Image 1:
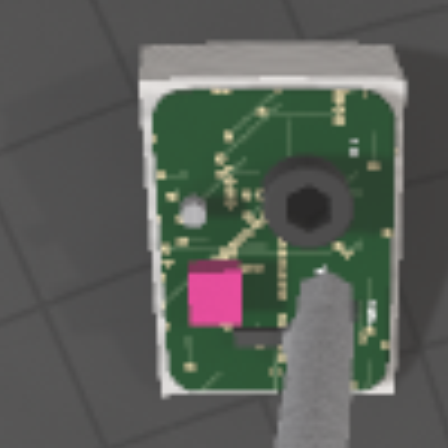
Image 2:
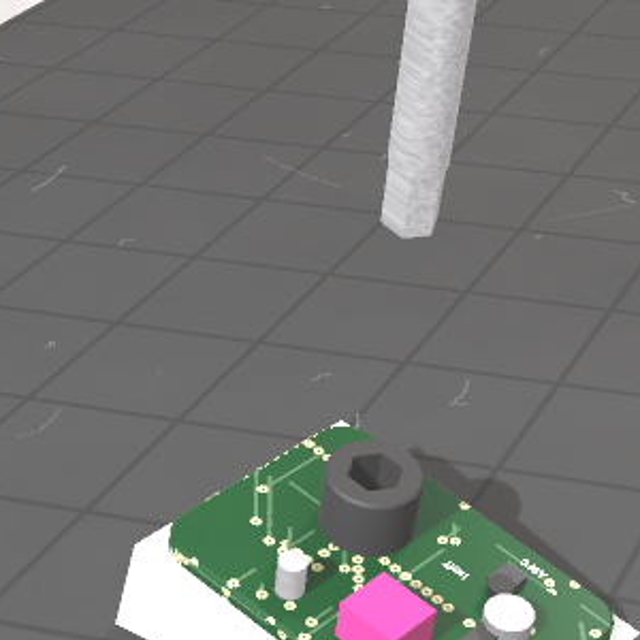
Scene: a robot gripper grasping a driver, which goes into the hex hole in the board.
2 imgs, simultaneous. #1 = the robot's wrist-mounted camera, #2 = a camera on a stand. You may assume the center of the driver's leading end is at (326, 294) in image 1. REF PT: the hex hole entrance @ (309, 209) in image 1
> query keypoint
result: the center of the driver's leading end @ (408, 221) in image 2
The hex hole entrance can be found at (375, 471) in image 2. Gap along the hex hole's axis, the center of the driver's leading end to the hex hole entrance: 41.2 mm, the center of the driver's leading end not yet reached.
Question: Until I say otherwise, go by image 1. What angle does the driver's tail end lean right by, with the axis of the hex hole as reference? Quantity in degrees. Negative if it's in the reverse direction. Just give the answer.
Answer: -7

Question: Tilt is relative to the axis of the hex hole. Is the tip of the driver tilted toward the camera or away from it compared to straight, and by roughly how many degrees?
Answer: Toward the camera, 3°

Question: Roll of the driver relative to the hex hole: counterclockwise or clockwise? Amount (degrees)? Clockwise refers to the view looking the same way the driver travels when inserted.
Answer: 0°

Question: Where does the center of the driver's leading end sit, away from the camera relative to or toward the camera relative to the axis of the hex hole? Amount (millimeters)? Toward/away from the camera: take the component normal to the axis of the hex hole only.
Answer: Toward, 0.5 mm

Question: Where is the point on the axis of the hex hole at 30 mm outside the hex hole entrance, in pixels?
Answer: (324, 269)

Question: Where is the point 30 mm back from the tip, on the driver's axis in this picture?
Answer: (315, 409)

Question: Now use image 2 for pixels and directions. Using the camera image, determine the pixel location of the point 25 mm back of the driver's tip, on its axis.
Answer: (434, 54)

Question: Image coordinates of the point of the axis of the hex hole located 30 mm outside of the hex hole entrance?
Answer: (403, 295)

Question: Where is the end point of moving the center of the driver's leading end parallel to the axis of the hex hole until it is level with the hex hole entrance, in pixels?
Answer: (369, 472)

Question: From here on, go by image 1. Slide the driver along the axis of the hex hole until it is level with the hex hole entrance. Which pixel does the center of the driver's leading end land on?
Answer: (304, 206)

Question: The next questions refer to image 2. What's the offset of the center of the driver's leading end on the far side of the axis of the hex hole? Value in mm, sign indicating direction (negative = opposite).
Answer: -0.2
